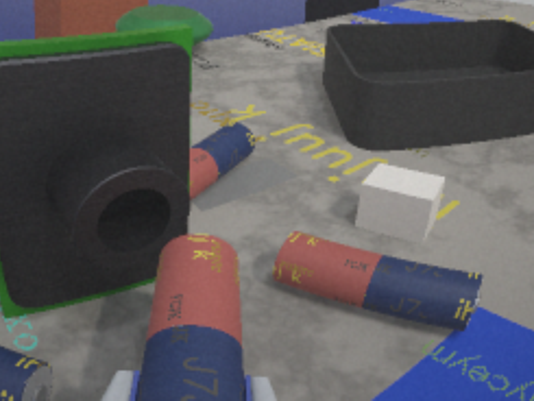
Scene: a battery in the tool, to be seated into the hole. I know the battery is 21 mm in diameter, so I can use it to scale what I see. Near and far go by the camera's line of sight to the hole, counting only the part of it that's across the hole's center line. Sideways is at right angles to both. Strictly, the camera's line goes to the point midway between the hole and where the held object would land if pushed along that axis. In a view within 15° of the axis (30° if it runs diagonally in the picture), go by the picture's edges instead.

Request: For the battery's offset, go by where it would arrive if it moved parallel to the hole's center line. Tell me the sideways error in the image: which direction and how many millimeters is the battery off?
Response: Right, 5.5 mm
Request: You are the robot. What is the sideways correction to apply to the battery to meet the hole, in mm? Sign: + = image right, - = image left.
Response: -5.5 mm
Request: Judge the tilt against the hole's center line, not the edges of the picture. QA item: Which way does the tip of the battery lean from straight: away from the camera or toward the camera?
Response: The tip leans 18° away from the camera.
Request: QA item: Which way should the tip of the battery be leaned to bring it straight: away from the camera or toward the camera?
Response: The tip should be leaned 18° toward the camera.
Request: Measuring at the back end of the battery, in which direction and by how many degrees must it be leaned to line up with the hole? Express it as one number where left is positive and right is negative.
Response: -29°
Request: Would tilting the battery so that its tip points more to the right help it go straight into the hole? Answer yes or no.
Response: no
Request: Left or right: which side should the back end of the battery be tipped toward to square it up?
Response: Right
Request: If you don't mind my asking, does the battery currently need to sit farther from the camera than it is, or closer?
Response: closer
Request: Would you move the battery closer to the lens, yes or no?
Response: Yes
